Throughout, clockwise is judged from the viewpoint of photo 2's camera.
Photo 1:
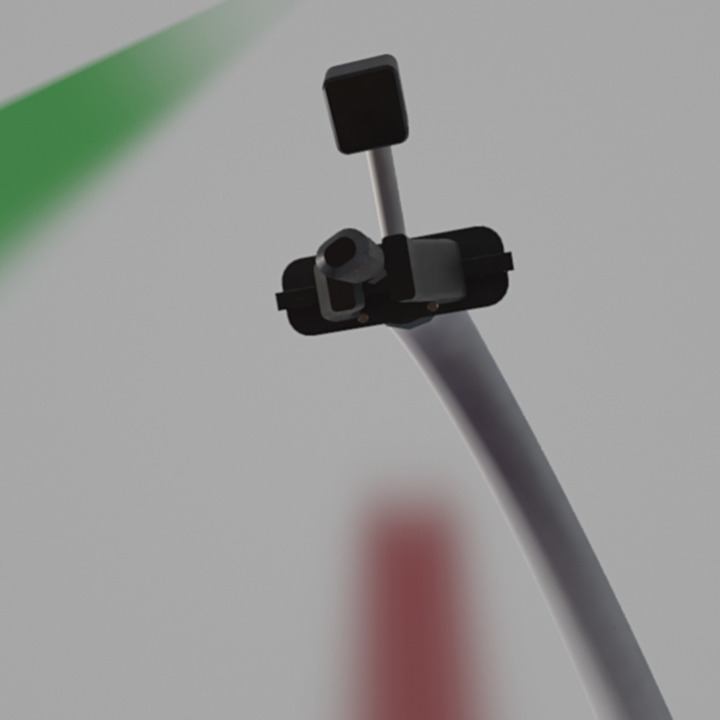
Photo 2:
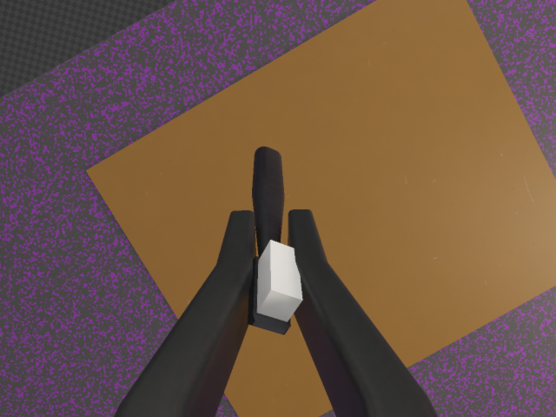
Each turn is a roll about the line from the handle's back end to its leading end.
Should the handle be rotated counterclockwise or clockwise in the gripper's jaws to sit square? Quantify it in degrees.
25.7 deg counterclockwise
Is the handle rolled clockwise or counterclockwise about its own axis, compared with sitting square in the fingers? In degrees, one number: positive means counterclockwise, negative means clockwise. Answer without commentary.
-25.7
